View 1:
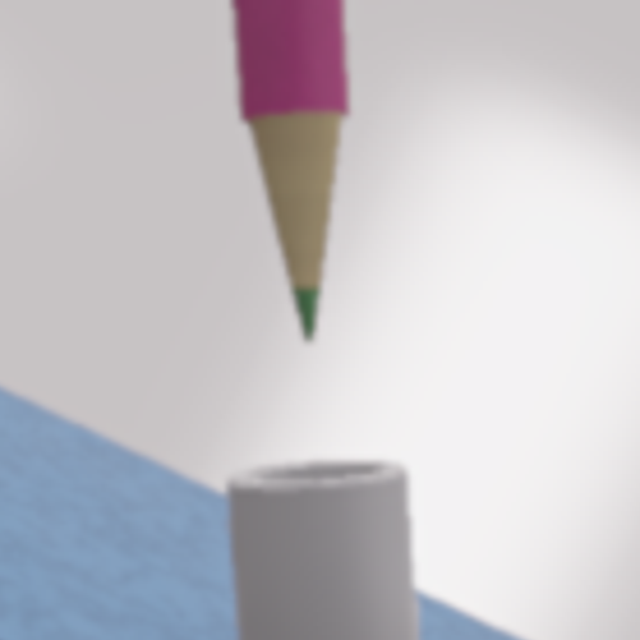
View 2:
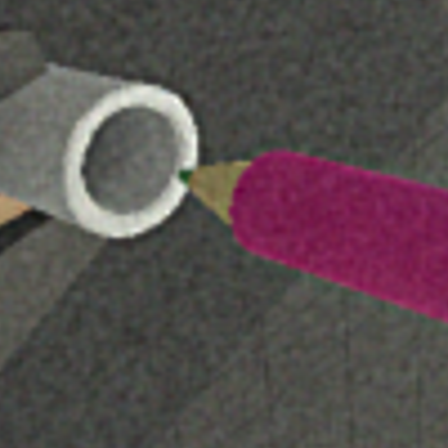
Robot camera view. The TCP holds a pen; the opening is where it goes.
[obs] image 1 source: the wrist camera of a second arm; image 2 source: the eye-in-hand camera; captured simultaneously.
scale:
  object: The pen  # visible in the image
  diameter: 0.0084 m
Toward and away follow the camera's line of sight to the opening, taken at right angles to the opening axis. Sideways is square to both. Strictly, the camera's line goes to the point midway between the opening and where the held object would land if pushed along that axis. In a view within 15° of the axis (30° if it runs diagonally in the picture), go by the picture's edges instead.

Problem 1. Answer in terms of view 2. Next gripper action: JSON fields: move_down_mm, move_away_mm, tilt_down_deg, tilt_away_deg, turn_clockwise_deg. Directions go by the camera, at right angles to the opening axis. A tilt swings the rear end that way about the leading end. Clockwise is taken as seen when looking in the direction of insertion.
{"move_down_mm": 0.0, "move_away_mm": 0.0, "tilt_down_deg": 0, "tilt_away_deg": 0, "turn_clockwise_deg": 0}
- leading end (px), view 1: (309, 343)
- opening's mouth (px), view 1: (317, 469)
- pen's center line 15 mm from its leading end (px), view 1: (296, 143)
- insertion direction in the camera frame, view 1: [0.06, 0.98, 0.16]
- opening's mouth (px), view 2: (133, 160)
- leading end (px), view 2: (180, 174)
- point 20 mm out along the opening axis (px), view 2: (233, 190)
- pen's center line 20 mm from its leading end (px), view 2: (292, 207)
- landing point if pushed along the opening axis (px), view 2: (133, 160)
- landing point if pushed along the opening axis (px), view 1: (317, 469)
